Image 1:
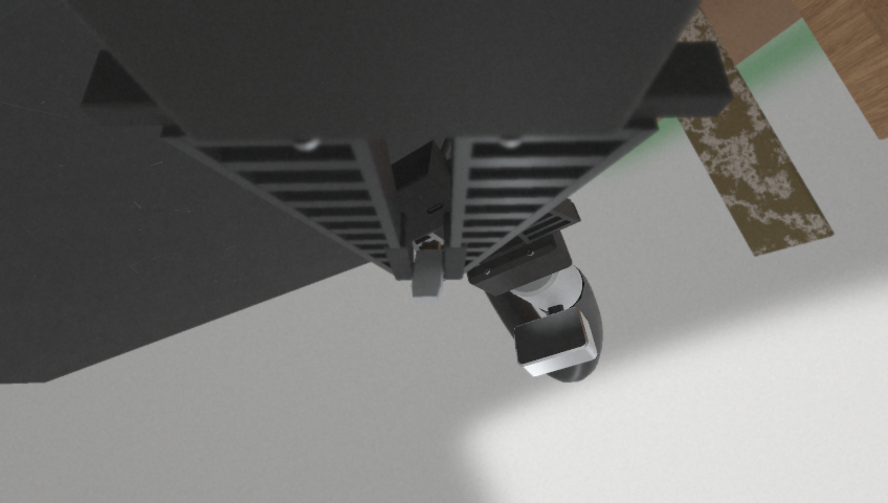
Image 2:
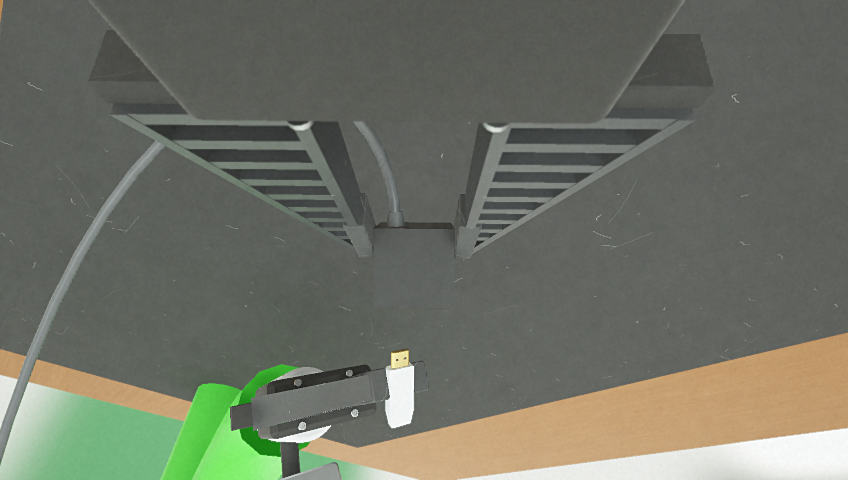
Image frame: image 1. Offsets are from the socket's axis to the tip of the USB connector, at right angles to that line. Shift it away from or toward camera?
Toward

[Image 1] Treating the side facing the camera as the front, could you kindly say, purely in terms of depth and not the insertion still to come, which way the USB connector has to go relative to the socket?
Toward the front

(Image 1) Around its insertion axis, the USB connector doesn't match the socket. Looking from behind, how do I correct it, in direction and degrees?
Counter-clockwise by 29°

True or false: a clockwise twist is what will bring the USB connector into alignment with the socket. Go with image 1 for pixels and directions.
False
